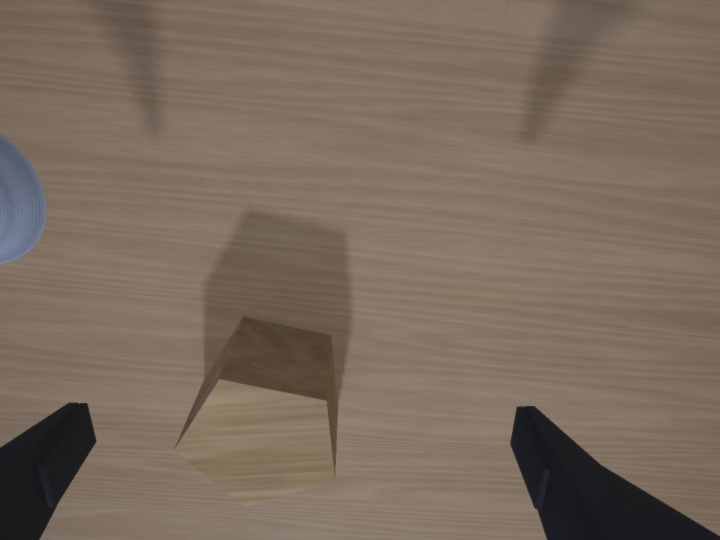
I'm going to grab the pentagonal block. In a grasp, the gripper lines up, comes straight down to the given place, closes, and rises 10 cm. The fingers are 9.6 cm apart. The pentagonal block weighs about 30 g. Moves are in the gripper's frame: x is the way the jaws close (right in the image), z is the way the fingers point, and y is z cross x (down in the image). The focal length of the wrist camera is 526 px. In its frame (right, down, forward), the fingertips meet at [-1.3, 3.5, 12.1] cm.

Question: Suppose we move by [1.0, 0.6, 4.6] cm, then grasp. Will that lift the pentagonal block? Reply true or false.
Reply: false

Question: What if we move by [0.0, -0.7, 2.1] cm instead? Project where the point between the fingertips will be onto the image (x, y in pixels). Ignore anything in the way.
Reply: [310, 348]

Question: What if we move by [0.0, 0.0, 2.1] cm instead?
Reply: [311, 369]

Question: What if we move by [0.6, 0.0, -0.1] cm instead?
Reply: [331, 425]

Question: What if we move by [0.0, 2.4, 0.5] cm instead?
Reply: [308, 485]

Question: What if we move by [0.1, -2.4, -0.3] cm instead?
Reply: [306, 339]

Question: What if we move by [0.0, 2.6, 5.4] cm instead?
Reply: [319, 376]

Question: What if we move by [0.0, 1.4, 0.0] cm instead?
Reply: [305, 470]
